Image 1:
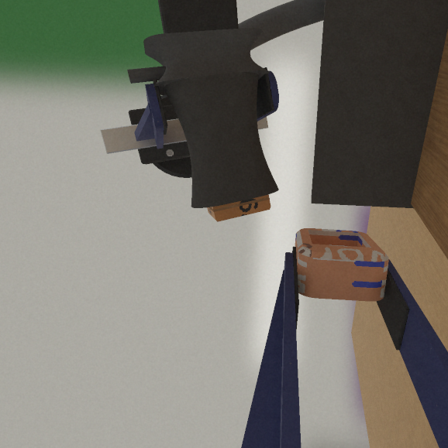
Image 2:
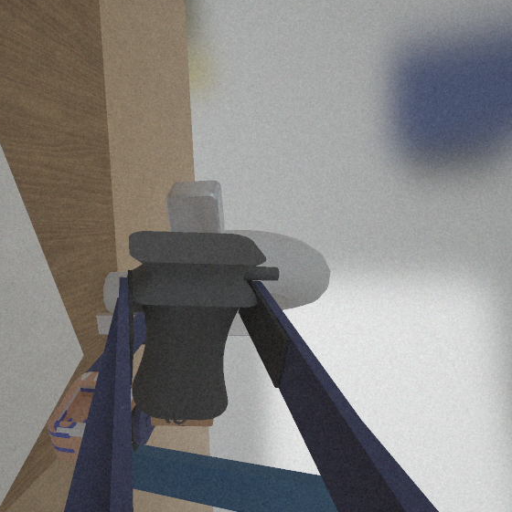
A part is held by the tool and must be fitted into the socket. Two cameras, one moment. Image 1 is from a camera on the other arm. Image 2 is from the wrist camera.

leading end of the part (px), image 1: [238, 212]
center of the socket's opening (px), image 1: [337, 237]
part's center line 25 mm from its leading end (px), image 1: [225, 150]
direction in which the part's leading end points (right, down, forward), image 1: [0.17, 0.96, 0.20]
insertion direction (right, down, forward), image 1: [-0.07, 0.98, 0.20]
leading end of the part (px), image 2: [178, 404]
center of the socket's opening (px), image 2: [91, 403]
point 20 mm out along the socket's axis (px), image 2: [80, 364]
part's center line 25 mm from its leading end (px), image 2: [183, 349]
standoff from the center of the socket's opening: 7 mm
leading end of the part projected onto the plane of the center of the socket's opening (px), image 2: [180, 419]
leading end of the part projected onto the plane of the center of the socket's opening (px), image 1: [237, 228]
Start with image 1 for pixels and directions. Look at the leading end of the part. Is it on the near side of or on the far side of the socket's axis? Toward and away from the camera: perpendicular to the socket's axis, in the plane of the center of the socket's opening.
far side
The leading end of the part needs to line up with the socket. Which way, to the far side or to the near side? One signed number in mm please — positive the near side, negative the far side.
+3
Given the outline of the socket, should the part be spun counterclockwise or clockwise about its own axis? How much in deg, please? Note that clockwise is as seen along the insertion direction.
19° clockwise
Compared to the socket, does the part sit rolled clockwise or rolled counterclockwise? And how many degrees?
19° counterclockwise
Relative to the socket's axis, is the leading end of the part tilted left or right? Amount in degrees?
14° right
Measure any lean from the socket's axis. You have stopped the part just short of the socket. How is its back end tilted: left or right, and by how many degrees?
Left, 14°
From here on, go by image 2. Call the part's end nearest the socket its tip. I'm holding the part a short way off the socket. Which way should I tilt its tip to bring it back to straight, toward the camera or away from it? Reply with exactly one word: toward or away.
toward
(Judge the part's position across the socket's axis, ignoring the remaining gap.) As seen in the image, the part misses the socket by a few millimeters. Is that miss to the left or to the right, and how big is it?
To the right, 34 mm
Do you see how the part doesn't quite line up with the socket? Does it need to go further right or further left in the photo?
It needs to go further left.
